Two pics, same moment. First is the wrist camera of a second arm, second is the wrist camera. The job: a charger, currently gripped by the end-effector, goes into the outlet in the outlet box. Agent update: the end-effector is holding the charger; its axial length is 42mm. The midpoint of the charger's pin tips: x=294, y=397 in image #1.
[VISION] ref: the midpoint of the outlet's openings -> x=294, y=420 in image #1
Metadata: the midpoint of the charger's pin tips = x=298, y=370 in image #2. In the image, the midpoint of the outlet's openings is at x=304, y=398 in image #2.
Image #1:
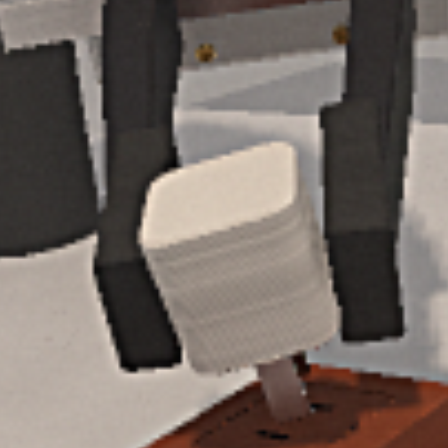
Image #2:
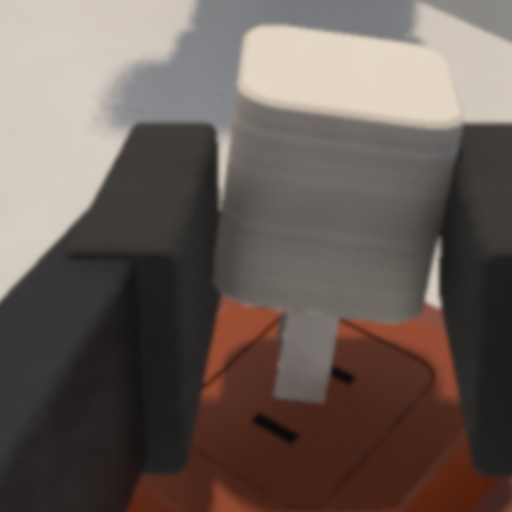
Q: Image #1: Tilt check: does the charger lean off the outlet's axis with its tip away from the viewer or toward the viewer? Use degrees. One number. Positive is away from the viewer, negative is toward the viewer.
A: 11
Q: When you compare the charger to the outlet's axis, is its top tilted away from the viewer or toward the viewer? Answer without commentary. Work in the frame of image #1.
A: toward
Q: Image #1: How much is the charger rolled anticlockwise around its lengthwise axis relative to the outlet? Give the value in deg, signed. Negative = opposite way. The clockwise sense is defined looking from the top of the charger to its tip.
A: 36
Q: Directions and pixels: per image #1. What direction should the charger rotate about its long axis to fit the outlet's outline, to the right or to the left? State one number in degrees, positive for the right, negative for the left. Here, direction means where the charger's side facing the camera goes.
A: -36
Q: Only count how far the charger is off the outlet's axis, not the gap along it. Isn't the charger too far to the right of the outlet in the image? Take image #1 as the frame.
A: Yes
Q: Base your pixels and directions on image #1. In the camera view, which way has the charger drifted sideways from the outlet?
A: To the right
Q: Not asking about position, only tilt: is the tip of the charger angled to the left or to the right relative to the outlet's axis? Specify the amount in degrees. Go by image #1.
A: 10 degrees right
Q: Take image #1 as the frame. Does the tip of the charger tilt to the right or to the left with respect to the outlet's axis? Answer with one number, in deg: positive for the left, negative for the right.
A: -10
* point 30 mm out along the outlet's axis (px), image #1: x=269, y=258
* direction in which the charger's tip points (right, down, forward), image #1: [0.25, 0.78, 0.58]
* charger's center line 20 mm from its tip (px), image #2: x=322, y=235
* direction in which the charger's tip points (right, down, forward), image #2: [-0.15, 0.89, 0.42]
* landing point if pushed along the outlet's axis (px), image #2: x=299, y=395
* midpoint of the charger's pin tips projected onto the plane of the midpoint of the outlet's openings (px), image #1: x=298, y=421
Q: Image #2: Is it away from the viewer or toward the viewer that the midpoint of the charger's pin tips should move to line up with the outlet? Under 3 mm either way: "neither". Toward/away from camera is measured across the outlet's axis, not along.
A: neither
